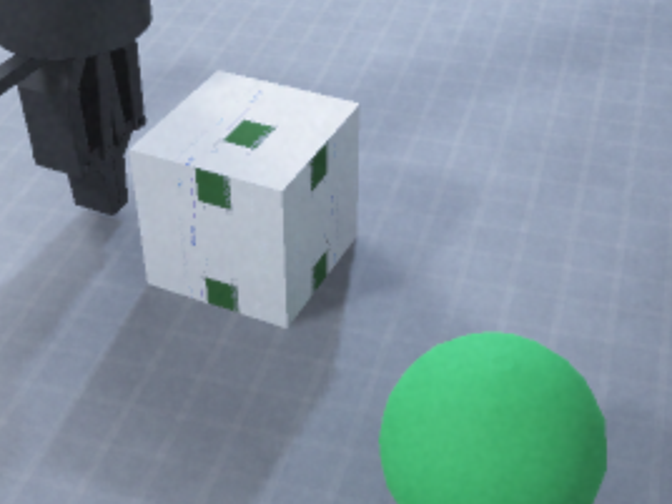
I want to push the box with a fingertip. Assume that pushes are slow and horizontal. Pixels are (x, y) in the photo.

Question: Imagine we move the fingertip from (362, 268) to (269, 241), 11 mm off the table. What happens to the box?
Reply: It slides along with almost no turn.
